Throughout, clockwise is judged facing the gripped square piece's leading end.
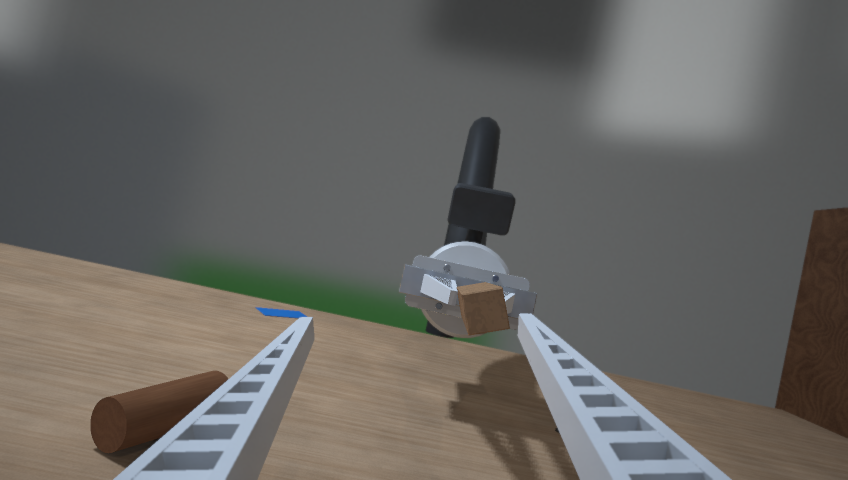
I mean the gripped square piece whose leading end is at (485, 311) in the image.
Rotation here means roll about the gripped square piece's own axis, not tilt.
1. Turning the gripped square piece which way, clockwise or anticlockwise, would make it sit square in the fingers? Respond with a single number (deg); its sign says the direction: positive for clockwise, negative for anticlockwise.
+22
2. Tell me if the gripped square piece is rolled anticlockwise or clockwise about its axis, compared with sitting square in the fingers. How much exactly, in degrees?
anticlockwise, 22°
